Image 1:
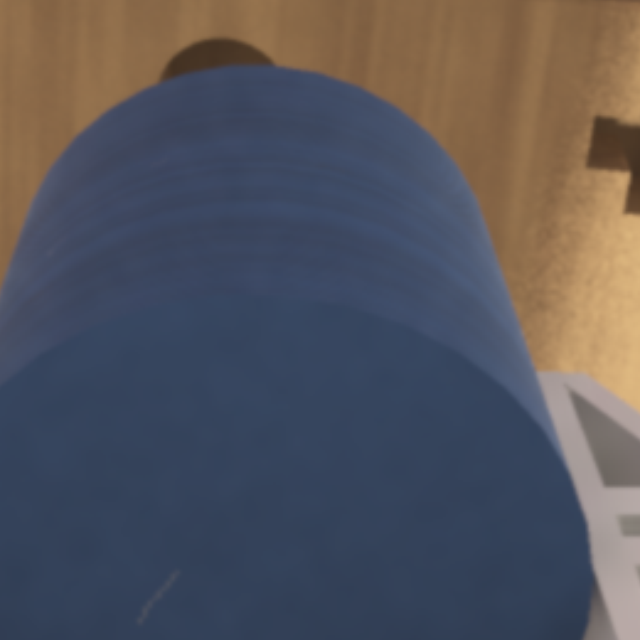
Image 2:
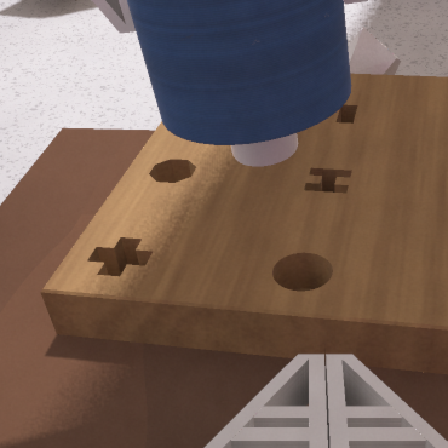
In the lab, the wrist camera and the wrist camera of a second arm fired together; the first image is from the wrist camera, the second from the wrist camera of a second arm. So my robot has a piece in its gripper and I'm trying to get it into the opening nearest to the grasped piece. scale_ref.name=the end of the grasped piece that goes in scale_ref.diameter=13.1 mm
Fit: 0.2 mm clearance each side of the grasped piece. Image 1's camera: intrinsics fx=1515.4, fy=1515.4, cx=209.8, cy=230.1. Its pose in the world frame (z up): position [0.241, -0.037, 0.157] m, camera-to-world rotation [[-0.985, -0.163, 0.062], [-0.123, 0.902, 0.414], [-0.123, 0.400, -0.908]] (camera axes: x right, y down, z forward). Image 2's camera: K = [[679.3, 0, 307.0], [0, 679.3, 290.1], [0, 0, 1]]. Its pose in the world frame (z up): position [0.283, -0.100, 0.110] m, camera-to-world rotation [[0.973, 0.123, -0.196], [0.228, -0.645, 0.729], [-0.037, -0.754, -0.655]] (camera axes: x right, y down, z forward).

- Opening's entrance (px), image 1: (222, 103)
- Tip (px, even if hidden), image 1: (254, 234)
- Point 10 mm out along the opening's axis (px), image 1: (210, 138)
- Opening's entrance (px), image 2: (302, 271)
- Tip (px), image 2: (265, 150)
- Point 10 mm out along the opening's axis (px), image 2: (300, 235)
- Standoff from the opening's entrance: 30.1 mm
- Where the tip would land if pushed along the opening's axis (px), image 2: (276, 268)
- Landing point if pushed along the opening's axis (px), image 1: (283, 112)
